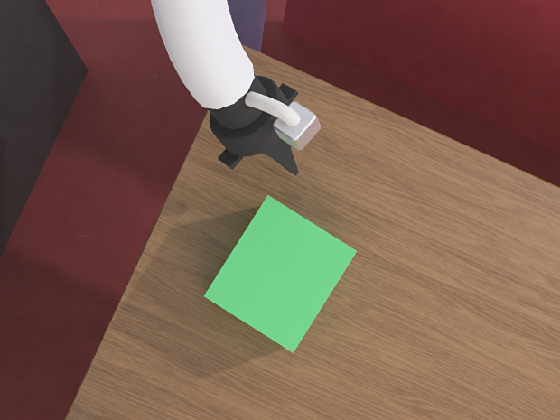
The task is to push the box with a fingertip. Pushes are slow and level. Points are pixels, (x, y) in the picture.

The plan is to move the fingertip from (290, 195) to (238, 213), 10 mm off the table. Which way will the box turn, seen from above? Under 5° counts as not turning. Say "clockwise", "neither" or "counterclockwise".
counterclockwise
